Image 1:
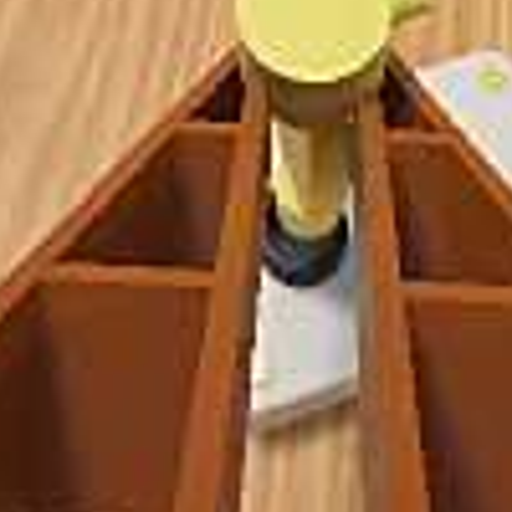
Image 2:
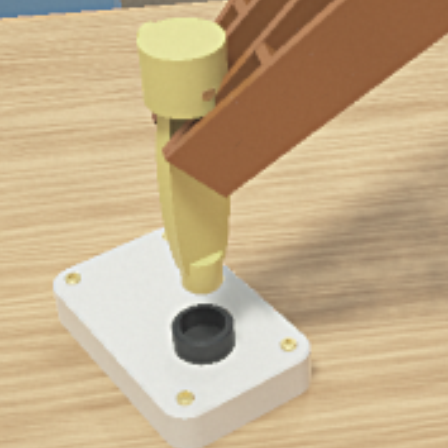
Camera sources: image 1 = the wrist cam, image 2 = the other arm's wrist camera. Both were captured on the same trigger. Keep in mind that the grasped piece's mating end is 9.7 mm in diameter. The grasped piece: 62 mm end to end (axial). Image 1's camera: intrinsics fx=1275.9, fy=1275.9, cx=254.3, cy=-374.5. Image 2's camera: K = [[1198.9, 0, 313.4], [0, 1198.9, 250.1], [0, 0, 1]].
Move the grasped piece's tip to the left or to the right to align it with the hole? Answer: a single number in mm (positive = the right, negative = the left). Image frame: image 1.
-1.1
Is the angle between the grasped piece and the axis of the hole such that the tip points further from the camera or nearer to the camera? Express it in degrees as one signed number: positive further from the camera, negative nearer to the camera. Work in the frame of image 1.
0.1
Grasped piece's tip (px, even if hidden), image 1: [308, 204]
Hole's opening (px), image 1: [300, 224]
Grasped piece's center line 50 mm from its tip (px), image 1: [312, 54]
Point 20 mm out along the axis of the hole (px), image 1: [301, 175]
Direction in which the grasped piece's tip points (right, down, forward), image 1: [0.02, 0.69, 0.73]
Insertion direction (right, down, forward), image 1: [0.02, 0.69, 0.73]
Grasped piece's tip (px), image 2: [202, 281]
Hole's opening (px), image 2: [202, 323]
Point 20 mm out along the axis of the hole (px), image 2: [196, 256]
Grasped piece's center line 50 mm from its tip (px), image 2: [185, 92]
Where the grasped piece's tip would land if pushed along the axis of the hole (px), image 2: [205, 319]
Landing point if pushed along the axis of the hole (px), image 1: [307, 231]
